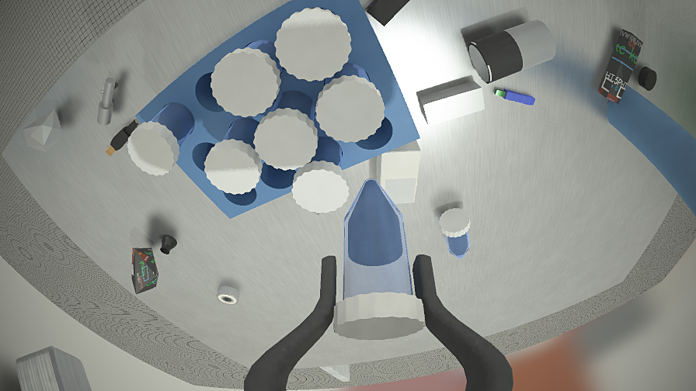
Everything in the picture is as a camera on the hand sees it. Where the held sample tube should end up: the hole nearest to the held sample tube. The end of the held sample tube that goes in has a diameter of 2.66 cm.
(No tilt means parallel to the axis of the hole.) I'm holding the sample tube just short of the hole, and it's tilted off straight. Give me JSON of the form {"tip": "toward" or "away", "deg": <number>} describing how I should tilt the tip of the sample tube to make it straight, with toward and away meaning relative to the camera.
{"tip": "away", "deg": 7}
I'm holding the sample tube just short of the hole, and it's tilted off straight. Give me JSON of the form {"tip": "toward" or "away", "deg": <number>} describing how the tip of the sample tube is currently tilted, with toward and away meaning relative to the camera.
{"tip": "toward", "deg": 7}
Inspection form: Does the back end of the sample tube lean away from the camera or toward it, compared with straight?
The back end leans 7° away from the camera.
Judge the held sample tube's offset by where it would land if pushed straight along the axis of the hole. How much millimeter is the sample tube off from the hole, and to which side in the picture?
6 mm to the left
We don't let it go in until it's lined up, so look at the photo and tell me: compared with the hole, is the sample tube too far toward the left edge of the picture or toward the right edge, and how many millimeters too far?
Toward the left edge, 6 mm
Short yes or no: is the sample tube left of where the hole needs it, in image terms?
Yes
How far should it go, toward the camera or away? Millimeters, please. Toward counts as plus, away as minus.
-4 mm
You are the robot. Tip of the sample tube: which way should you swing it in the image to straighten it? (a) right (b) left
b
